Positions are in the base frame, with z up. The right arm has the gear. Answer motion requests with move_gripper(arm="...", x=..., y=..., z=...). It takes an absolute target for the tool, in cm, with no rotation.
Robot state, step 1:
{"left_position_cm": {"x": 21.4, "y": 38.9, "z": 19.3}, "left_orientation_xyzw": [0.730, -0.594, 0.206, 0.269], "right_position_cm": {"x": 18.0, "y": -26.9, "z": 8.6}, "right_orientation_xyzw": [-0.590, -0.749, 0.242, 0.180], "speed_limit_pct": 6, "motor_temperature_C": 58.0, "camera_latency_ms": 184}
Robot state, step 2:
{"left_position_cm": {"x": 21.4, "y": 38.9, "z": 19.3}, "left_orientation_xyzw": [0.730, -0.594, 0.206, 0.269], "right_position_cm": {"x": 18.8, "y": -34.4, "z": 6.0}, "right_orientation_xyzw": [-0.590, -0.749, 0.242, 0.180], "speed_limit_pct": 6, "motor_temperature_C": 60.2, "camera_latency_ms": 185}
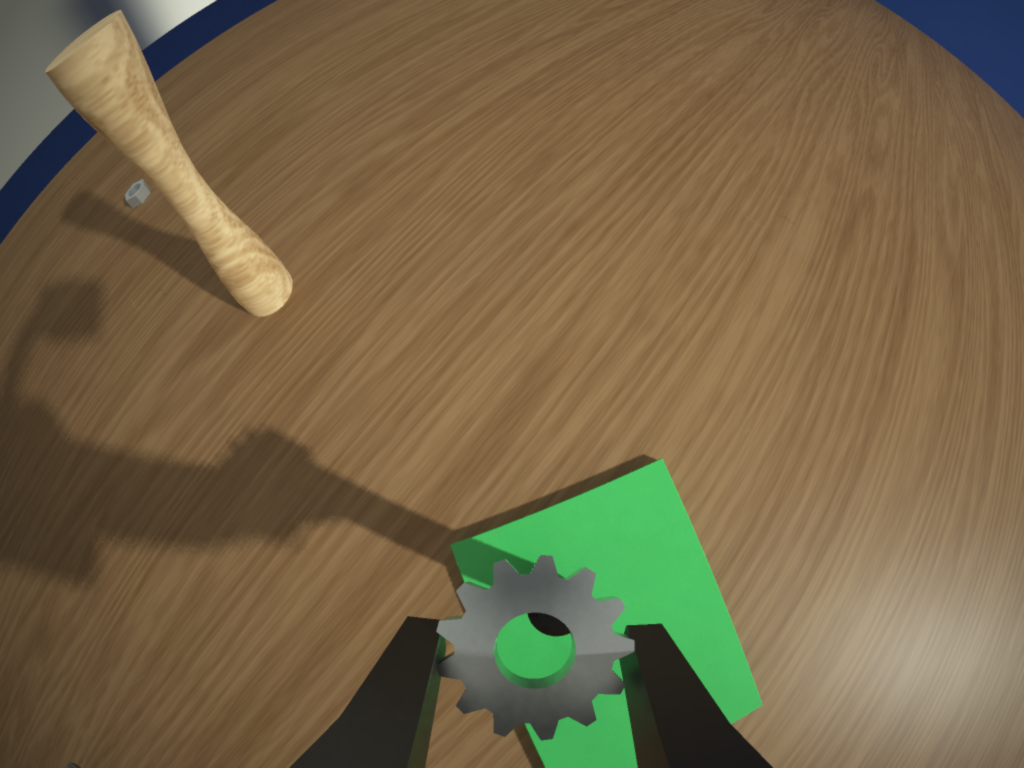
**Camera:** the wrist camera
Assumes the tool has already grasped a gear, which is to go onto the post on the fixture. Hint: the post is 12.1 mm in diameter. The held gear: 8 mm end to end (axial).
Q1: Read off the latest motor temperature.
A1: 60.2 C
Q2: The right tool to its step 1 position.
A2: move_gripper(arm="right", x=18.0, y=-26.9, z=8.6)
